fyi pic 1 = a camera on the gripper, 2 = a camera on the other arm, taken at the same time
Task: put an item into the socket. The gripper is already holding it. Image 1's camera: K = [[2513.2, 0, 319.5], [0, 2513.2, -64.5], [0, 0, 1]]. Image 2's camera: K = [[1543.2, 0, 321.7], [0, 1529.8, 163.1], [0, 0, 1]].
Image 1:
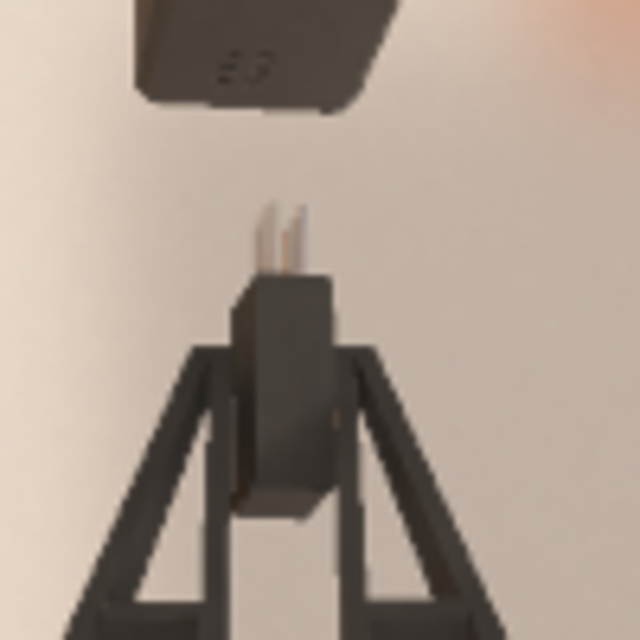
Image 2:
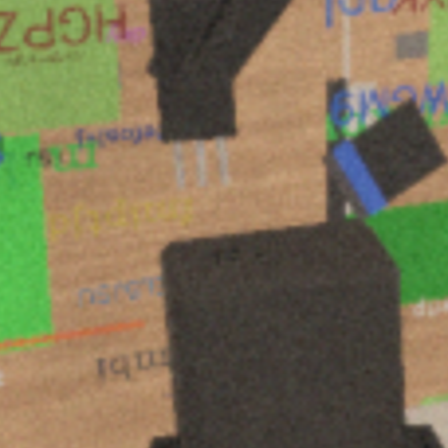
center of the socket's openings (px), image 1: [243, 69]
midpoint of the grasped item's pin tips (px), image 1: [280, 217]
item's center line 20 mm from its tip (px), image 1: [282, 470]
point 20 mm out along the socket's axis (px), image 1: [243, 312]
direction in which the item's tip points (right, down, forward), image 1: [-0.01, -0.88, 0.47]
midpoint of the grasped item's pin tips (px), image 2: [202, 182]
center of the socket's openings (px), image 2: [234, 254]
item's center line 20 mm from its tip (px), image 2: [188, 15]
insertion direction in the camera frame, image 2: [0.05, 0.94, 0.32]
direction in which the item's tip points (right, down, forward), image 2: [0.05, 0.94, 0.32]
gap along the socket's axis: 10.9 mm
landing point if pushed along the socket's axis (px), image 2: [209, 268]
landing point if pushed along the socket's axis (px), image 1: [280, 90]
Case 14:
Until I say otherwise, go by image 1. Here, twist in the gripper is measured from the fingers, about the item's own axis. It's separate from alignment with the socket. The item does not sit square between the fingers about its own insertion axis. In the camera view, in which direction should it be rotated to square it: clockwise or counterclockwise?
Counterclockwise
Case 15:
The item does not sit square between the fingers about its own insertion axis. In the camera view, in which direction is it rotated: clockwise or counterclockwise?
Clockwise
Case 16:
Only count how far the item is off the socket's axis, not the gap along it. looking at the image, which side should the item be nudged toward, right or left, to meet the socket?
left
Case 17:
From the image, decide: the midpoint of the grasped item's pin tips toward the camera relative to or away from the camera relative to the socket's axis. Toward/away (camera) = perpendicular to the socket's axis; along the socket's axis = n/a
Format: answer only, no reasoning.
away
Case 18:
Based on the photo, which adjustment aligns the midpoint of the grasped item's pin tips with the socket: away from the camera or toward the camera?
toward
